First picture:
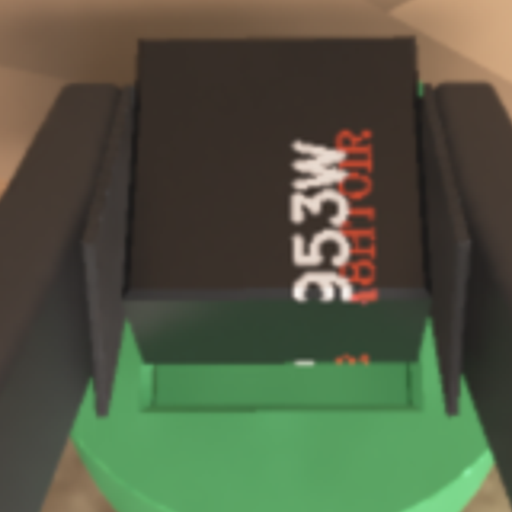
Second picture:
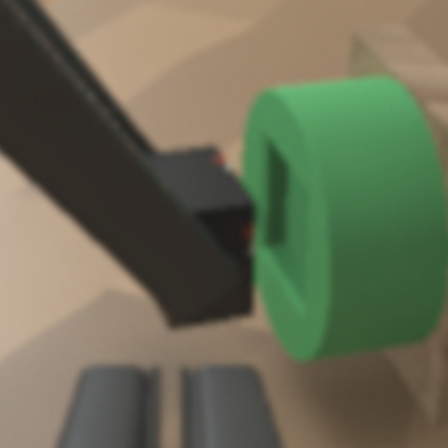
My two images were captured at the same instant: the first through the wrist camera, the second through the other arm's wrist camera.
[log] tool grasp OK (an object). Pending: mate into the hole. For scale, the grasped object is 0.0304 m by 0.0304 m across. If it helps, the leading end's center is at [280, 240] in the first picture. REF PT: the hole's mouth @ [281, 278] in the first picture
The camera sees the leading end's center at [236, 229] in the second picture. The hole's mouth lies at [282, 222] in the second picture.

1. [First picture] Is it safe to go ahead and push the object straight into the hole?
Yes. It's lined up and straight, so slide it straight in.
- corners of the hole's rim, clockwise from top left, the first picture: [161, 167], [400, 166], [412, 401], [150, 401]
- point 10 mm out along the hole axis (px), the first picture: [280, 246]
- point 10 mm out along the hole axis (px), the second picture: [242, 228]
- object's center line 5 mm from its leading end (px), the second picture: [216, 232]
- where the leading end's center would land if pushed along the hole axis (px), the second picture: [282, 222]
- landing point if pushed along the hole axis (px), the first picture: [280, 278]

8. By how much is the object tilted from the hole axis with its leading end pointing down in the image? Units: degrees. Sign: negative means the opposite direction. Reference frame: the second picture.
-0.3

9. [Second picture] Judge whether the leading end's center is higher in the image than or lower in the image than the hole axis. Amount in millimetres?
0 mm
